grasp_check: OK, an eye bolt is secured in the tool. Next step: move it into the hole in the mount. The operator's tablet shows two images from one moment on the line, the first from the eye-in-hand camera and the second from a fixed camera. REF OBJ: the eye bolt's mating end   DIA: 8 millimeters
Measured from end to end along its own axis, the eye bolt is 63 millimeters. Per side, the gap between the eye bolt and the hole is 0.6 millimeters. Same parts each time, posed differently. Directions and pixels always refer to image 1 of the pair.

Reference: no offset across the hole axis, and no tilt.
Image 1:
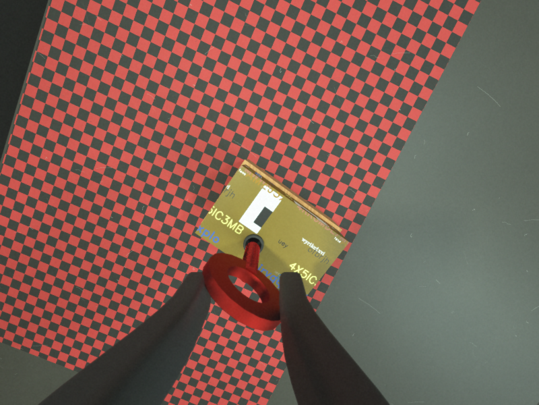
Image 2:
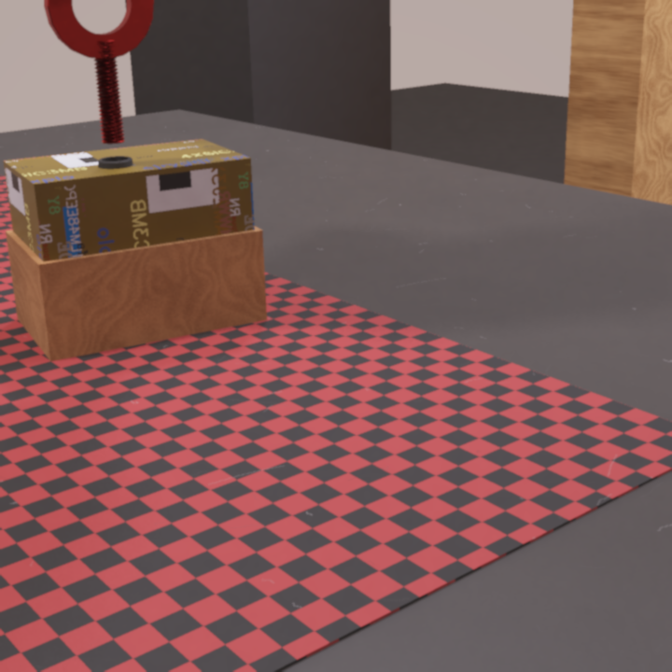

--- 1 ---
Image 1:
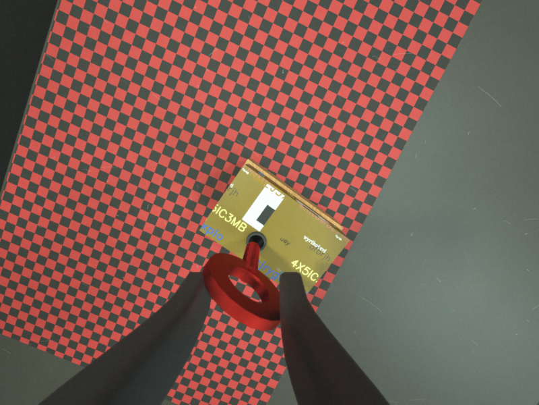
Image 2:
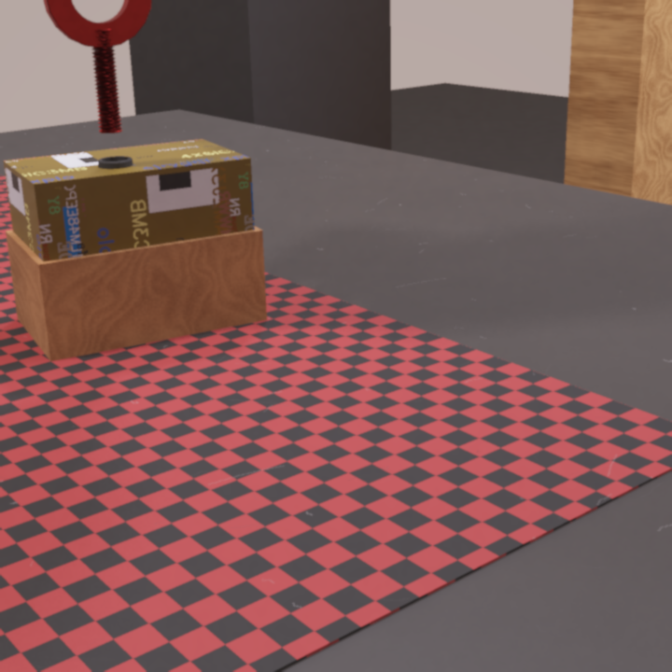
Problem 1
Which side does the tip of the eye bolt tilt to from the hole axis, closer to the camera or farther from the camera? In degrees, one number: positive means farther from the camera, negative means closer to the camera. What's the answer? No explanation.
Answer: +0.1

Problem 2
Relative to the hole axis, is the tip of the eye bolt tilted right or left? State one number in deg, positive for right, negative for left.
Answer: -0.5

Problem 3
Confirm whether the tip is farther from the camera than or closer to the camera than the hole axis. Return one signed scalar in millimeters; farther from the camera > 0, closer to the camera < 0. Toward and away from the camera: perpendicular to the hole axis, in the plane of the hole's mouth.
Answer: +0.6

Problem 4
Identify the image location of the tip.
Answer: (252, 248)

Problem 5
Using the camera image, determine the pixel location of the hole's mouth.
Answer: (256, 242)

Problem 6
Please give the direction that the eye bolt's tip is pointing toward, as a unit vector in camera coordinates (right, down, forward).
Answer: [0.00, -0.16, 0.99]

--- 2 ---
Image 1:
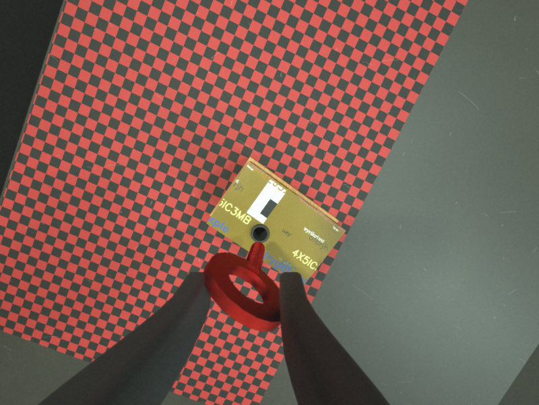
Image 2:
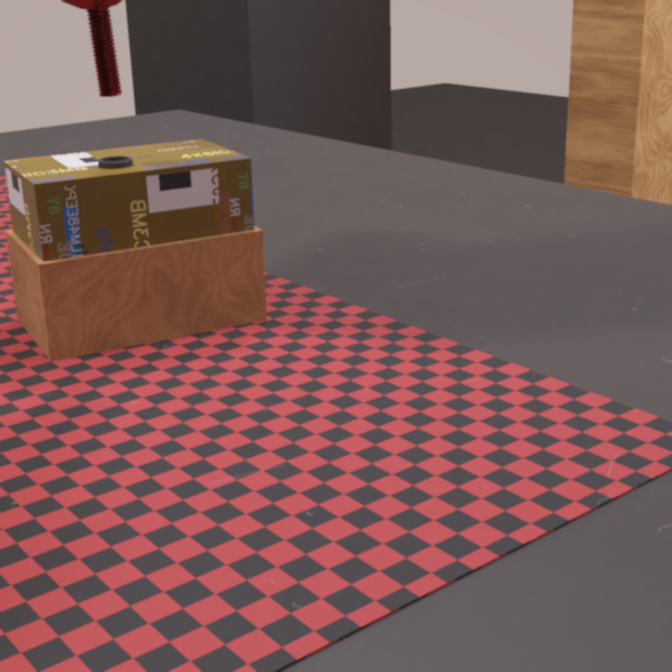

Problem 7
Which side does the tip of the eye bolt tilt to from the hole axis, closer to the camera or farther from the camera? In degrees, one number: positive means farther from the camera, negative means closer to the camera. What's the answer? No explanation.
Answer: -0.4

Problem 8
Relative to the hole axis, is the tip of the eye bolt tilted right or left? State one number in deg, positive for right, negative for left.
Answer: +5.0

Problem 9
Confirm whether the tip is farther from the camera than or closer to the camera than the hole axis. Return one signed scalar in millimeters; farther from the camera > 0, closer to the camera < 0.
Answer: +1.7

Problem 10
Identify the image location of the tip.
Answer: (258, 248)

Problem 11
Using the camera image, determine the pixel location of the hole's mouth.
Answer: (260, 234)

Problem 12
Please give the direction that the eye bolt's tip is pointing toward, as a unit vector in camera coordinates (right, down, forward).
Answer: [0.05, -0.17, 0.98]
